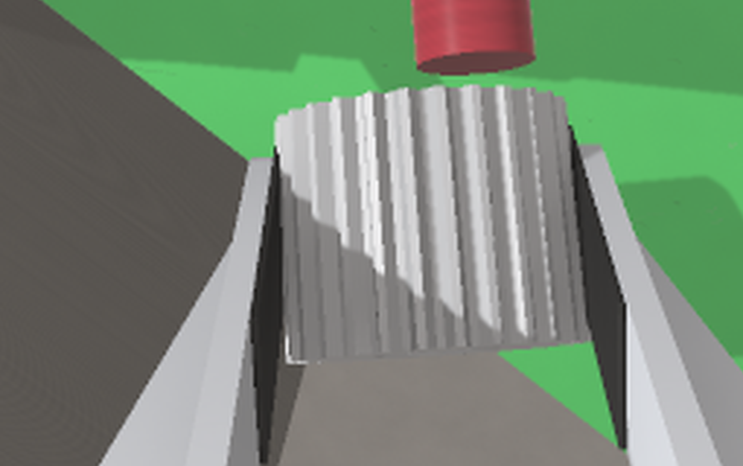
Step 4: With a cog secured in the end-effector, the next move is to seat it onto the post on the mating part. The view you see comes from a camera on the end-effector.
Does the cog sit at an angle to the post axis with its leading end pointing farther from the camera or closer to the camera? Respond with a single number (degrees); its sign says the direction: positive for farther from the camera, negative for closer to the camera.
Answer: 0
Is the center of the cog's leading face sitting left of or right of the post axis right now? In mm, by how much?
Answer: Left, 6.0 mm
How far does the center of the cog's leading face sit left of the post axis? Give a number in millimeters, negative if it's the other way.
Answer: +6.0
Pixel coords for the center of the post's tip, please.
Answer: (476, 63)
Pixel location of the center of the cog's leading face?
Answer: (420, 113)
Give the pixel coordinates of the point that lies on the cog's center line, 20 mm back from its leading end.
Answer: (436, 320)
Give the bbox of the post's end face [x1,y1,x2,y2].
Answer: [416, 50, 535, 75]
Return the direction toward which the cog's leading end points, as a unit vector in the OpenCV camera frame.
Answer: [-0.07, -0.95, 0.32]
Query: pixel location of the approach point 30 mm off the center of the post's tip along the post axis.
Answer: (503, 375)
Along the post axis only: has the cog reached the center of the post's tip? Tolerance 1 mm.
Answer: No
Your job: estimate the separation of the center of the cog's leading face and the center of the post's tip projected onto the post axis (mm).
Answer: 4.6 mm
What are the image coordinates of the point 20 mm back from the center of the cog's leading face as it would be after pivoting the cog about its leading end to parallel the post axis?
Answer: (436, 320)
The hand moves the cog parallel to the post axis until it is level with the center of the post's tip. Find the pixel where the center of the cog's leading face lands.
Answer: (416, 67)
